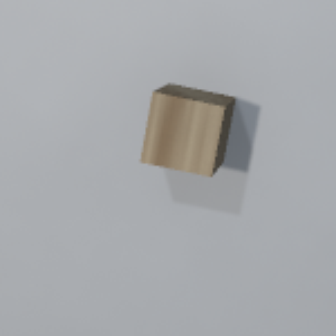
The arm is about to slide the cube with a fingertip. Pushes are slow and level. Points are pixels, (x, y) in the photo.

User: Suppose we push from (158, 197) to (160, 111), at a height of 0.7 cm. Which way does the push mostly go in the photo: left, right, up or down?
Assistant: up

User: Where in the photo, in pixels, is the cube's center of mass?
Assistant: (189, 128)

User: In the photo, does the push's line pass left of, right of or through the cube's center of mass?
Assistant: Left of it

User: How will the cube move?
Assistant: It slides, and turns clockwise by about 55° (seen from above).
